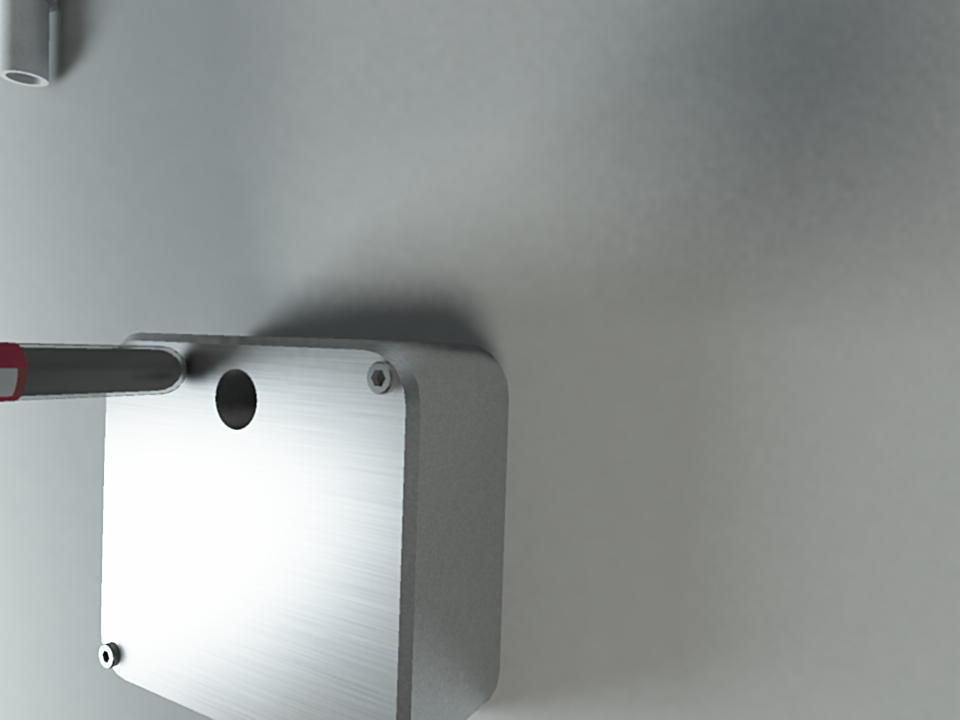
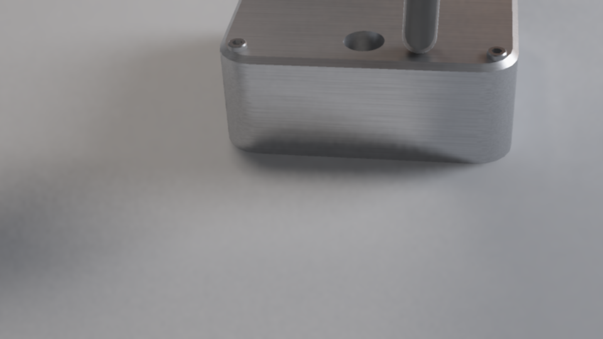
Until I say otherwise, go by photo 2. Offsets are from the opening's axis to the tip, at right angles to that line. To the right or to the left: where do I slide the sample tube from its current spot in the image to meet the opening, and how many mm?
To the left, 13.7 mm

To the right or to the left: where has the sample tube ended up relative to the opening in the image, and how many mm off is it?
To the right, 13.7 mm

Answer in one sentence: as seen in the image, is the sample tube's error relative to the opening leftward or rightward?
Its error is rightward.

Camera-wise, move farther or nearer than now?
Farther

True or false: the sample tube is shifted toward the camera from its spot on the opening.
True

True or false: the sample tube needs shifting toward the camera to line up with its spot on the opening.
False

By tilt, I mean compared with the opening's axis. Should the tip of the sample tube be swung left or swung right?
It should be swung right.

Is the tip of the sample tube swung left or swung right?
It's swung left.

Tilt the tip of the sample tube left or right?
Right
